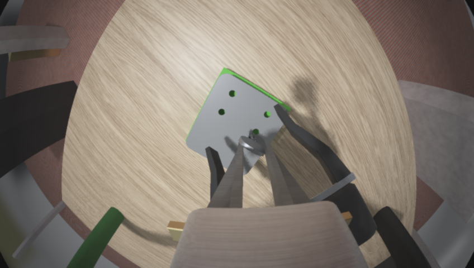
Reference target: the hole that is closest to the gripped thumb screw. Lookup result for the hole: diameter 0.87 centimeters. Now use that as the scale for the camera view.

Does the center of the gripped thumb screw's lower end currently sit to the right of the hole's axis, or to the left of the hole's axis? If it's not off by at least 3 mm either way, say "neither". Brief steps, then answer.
Tip at (251, 134), hole at (255, 131)
Gap along the axis ≈ 1.9 mm
Pushed straight in, it lands at (251, 134)
Its miss has a component of 4.7 px left
Scale that way ≈ 0.77 px/mm
Offset = 4.7 / 0.77 = 6.1 mm
So: Left
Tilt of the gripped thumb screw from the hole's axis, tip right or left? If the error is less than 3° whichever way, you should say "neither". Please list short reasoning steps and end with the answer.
Tip at (251, 134)
30 mm back along its center line: (252, 143)
If it were straight, that would be at (252, 144)
The difference has a component of 0.1 px left
At about 0.89 px/mm, that's 0.1 / 0.89 = 0.1 mm
Its tail end leans asin(0.1 / 30) = 0° that way
So: neither
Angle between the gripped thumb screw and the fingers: 2°
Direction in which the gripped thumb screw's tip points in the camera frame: [0.06, -0.31, 0.95]
